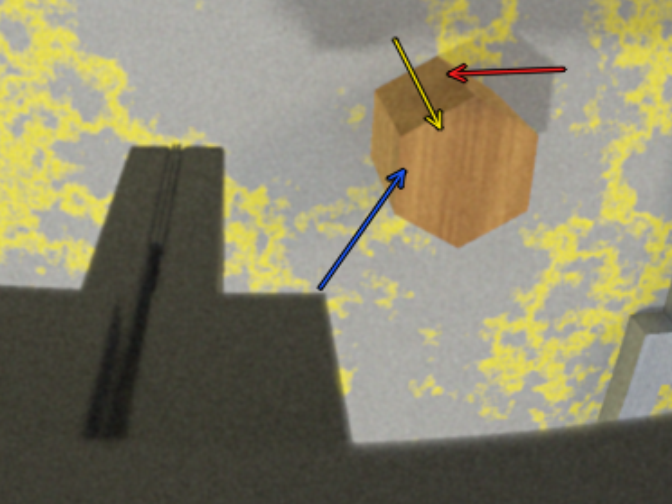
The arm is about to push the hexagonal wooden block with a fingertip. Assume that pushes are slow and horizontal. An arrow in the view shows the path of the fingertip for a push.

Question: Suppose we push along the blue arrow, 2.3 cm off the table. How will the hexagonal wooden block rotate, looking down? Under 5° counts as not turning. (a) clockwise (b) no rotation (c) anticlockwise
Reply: a

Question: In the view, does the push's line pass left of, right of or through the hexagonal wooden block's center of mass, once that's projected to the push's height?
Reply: Left of it

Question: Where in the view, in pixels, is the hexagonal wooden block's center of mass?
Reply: (448, 147)

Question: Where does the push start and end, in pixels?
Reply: From (320, 287) to (403, 171)
